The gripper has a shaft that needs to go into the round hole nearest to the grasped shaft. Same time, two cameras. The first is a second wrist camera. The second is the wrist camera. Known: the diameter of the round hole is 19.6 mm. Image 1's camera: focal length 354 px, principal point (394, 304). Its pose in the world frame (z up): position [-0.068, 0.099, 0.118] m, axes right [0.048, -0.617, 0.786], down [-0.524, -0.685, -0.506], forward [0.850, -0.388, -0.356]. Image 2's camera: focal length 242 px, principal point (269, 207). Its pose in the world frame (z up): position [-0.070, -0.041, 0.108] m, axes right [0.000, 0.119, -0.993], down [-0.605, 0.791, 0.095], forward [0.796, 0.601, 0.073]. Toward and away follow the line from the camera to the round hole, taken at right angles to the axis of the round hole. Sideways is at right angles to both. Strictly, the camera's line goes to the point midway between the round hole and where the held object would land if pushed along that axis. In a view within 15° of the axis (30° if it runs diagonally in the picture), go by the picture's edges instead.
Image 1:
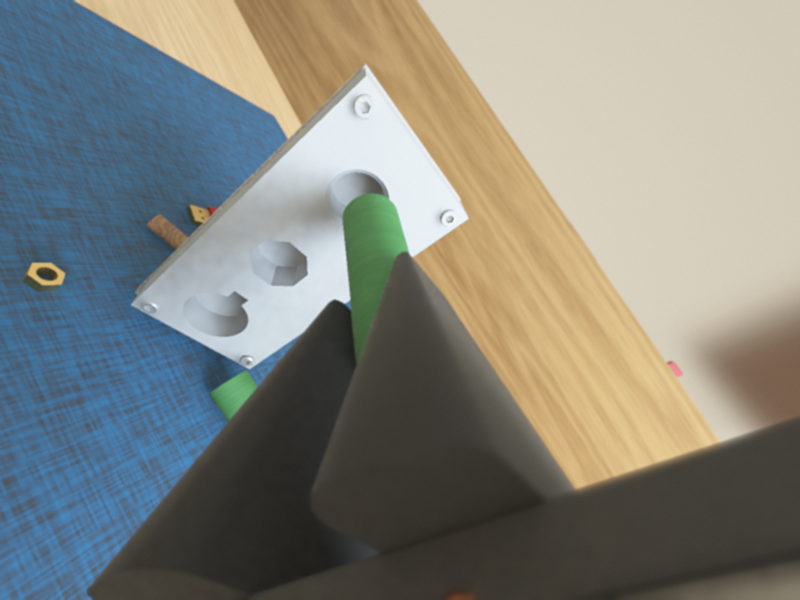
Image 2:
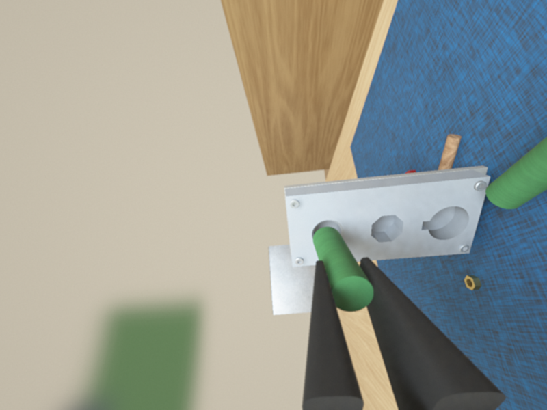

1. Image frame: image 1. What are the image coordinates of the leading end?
(370, 219)
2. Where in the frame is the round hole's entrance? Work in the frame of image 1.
(357, 201)
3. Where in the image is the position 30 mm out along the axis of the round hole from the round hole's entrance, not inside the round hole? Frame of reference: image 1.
(358, 246)
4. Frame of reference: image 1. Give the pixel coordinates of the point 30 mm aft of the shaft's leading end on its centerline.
(382, 280)
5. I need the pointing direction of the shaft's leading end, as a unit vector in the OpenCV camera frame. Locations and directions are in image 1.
[-0.15, -0.73, 0.67]
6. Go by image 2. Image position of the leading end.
(326, 239)
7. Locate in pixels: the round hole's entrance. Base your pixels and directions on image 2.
(327, 234)
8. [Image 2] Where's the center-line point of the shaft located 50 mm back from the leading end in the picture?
(347, 284)
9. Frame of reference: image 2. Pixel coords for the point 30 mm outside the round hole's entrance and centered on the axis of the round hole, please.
(337, 259)
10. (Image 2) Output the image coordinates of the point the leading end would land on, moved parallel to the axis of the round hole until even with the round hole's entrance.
(323, 230)
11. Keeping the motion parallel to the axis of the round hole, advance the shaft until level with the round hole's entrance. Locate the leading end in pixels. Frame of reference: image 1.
(369, 203)
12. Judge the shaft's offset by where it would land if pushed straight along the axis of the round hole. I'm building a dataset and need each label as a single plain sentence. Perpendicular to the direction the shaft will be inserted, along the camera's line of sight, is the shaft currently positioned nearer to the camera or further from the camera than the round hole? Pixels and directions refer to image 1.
It is positioned further from the camera.
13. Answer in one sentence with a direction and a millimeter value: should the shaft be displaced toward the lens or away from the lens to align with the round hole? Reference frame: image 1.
It should be displaced 0.8 mm toward the lens.
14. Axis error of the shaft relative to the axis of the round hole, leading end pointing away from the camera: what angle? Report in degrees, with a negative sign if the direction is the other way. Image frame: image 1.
-6
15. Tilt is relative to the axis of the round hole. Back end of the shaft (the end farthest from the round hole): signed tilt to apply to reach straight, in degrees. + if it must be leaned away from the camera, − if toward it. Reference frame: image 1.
-6°
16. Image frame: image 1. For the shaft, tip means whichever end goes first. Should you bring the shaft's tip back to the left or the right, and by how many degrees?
The right, 4°
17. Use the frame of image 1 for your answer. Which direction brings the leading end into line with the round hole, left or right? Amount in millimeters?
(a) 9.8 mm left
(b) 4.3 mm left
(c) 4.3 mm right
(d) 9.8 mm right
b
